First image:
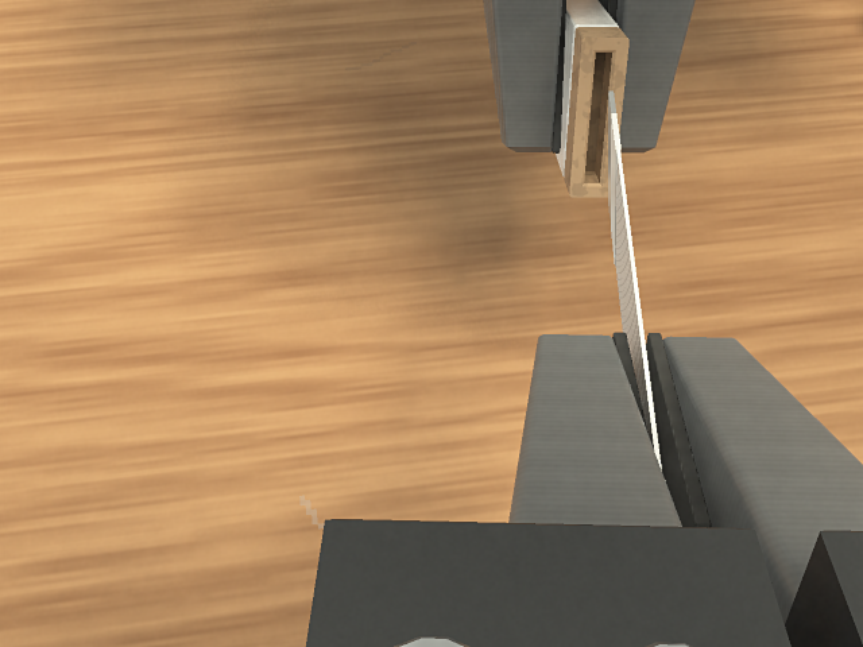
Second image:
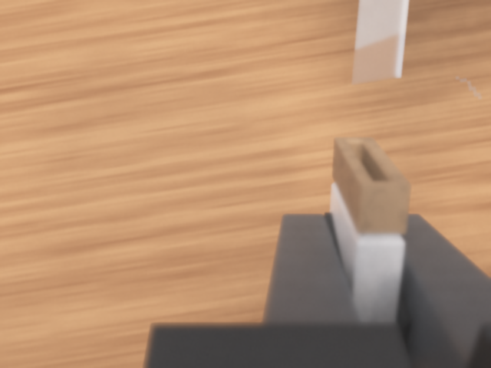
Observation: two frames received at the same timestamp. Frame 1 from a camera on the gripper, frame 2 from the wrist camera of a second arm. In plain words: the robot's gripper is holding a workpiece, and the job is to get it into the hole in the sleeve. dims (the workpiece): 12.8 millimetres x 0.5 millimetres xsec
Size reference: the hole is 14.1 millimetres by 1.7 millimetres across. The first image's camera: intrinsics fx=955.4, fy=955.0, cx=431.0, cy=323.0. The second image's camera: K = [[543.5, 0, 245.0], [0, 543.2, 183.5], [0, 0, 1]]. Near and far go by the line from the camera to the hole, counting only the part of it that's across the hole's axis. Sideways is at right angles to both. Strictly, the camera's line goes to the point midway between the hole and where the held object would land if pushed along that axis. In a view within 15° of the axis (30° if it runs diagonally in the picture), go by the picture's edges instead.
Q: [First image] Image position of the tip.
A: (610, 149)

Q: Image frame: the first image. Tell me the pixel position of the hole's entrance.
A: (598, 121)

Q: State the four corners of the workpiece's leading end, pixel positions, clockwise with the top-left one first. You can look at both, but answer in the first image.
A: (608, 91), (613, 91), (612, 202), (608, 202)

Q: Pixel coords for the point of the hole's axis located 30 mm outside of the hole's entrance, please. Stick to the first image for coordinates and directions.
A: (656, 237)

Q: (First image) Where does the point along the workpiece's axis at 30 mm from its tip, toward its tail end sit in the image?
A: (636, 368)

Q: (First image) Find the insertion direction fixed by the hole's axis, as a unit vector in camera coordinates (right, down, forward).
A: [0.00, -0.49, 0.87]

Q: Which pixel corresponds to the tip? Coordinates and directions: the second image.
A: (373, 81)

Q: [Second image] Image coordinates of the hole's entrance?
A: (367, 158)

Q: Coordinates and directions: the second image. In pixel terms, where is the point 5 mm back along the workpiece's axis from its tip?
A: (378, 32)

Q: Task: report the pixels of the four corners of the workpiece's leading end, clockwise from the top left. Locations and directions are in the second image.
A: (351, 84), (395, 77), (400, 77), (355, 85)

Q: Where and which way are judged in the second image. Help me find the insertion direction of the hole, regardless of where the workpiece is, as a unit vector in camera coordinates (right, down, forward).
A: [0.00, 0.94, 0.35]

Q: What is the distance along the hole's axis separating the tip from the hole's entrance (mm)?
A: 8.4 mm

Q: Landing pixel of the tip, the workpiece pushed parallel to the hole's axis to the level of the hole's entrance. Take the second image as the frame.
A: (367, 157)

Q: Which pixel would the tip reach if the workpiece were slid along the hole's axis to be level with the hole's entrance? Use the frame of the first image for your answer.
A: (597, 123)

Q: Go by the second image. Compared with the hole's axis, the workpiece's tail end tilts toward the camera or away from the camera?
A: away

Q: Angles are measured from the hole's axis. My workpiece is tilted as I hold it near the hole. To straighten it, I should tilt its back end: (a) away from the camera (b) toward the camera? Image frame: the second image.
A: b

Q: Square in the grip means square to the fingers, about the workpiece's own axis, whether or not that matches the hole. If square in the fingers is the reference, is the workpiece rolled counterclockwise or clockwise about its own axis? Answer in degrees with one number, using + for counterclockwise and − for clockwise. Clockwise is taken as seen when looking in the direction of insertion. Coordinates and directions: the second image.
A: 7.0

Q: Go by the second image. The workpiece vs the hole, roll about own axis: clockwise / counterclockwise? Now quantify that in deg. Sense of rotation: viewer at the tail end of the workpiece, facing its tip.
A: counterclockwise, 6.8 degrees

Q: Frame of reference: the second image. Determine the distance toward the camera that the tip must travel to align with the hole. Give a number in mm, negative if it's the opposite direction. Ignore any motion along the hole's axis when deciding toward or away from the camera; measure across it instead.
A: 0.3

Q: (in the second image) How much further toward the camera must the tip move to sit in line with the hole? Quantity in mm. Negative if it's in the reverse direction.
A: 0.3

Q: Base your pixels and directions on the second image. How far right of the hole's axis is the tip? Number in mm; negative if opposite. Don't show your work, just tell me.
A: -0.1

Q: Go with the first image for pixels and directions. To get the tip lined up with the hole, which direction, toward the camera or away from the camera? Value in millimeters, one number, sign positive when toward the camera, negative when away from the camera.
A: 0.3
